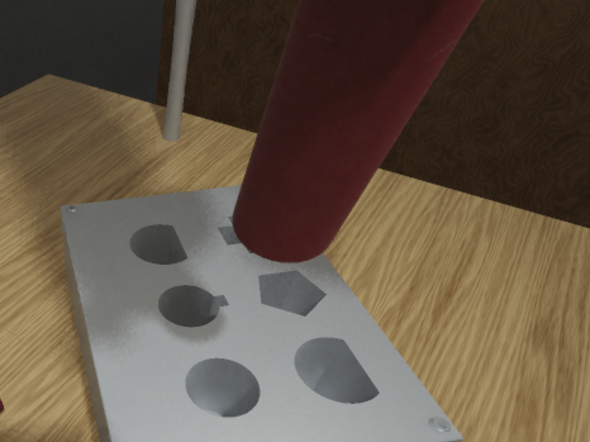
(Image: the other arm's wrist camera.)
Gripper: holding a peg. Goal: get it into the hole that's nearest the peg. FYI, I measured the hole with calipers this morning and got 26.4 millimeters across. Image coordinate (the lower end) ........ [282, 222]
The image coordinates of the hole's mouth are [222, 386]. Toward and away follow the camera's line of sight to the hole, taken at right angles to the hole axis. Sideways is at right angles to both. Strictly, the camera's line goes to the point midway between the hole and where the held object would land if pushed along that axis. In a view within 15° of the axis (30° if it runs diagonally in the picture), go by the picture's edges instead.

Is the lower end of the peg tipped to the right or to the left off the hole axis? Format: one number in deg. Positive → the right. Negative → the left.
-4
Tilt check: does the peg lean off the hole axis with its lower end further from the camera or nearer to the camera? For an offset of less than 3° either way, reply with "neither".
Further
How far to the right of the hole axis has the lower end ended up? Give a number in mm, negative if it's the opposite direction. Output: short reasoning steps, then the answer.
Lower end at [282, 222], hole at [222, 386]
Gap along the axis ≈ 67.1 mm
Pushed straight in, it lands at [224, 387]
Its miss has a component of 2.5 px to the right
Scale that way ≈ 2.9 px/mm
Offset = 2.5 / 2.9 = 0.9 mm
Answer: 0.9
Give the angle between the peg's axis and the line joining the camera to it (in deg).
46
